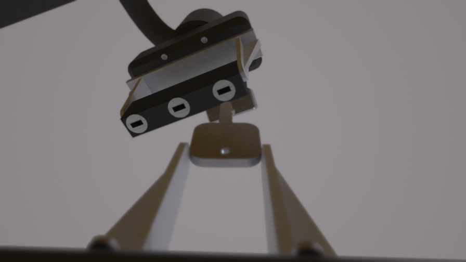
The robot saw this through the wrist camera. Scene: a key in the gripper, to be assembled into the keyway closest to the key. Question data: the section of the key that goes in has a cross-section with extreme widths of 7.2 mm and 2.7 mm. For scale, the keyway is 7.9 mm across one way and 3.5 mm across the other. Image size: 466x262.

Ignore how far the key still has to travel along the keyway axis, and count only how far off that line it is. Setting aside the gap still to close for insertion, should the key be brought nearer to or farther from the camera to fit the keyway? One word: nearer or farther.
farther

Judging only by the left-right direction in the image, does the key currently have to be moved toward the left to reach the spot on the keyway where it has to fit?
Yes

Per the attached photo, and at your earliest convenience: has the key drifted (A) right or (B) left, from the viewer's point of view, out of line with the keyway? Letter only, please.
A

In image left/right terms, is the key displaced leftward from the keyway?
No

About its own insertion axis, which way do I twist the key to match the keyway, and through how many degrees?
Counterclockwise, through 22 degrees.

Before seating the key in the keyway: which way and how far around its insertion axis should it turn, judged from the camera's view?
counterclockwise 22°
